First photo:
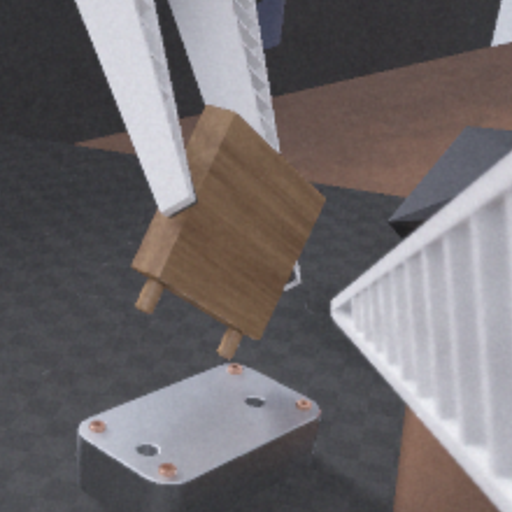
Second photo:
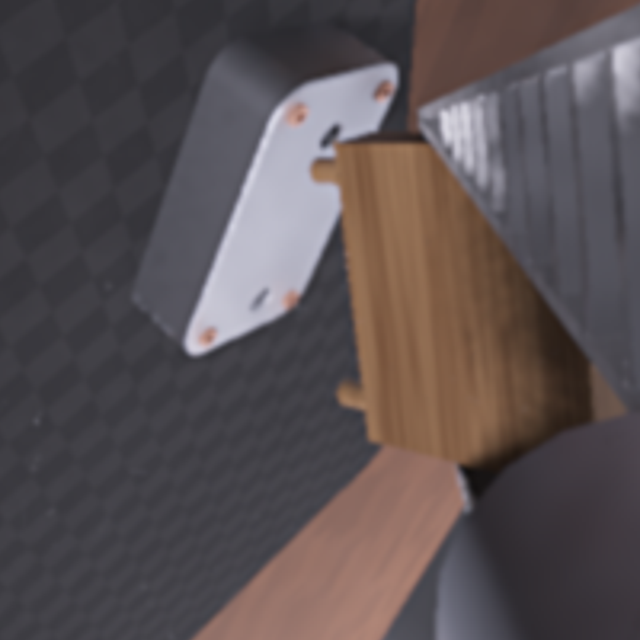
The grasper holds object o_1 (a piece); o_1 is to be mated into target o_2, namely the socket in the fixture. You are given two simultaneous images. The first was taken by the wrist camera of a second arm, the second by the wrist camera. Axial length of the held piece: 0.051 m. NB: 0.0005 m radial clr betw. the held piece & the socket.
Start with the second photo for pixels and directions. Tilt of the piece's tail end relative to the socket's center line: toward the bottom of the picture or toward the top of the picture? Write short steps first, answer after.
Leading end at (330, 283)
30 mm back along its center line: (477, 302)
If it were straight, that would be at (463, 396)
The difference has a component of 79.6 px toward the top of the picture
At about 6.36 px/mm, that's 79.6 / 6.36 = 12.5 mm
Its tail end leans asin(12.5 / 30) = 25° that way, so its leading end points toward the bottom of the picture
Final answer: Up
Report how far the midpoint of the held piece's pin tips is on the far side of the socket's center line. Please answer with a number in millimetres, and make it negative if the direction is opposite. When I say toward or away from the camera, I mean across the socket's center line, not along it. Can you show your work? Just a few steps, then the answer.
The second photo: leading end at (330, 283), socket at (294, 222)
The first photo: leading end at (185, 335), socket at (203, 424)
Let g be the gap along the axis, d the offset away from the second photo's camera, and s the offset downward in the second photo
s ≈ 4.3 mm
In the second photo it looks 11.4 mm out along the axis: 0.91 g + 0.4 d = 11.4
In the first photo it looks 22.1 mm out along the axis: 0.86 g - 0.49 d - 0.11 s = 22.1
Solving: g = 18.5 mm, d = -13.6 mm
Final answer: -13.6
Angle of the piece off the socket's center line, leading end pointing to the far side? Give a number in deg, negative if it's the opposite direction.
+25
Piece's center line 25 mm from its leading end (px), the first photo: (227, 247)
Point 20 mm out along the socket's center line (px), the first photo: (211, 354)
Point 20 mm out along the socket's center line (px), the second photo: (371, 286)
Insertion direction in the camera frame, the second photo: [-0.69, -0.59, 0.42]
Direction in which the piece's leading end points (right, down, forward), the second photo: [-0.71, -0.06, 0.70]
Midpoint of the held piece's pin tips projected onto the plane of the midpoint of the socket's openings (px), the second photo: (256, 220)
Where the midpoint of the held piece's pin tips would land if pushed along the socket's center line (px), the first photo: (179, 397)
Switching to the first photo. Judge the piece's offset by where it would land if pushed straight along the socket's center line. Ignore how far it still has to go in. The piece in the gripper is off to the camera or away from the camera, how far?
Away from the camera, 12.4 mm.
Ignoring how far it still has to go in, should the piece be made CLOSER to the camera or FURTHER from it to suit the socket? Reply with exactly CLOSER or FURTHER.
CLOSER
